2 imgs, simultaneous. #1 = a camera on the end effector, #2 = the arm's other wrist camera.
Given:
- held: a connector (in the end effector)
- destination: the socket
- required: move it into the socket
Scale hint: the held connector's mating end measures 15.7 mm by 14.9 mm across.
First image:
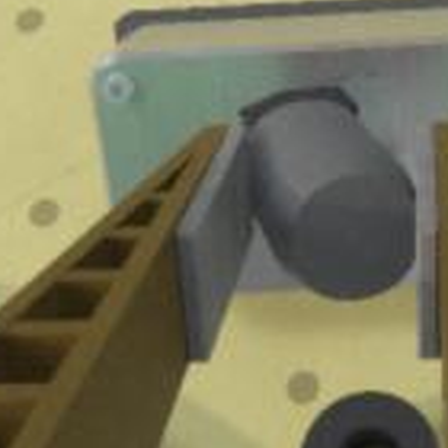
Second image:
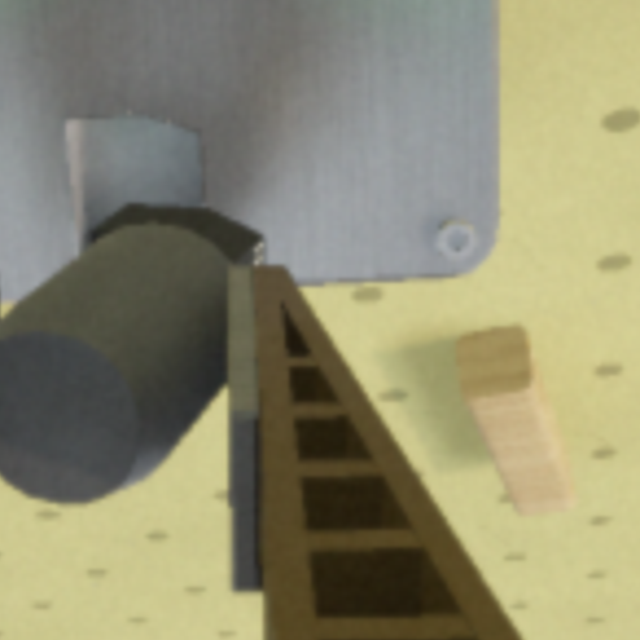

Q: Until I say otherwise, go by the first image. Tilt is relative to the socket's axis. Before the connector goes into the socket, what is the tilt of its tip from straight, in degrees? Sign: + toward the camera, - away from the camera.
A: -5.3°

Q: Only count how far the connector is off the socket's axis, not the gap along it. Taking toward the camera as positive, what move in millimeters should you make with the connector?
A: -2 mm

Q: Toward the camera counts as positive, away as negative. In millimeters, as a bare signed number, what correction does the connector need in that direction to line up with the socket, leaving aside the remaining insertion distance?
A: -2

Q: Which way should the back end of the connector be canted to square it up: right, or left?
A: It should be canted left.

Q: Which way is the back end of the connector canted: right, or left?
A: It's canted right.

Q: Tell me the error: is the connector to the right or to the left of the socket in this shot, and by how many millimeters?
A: To the left, 9 millimeters
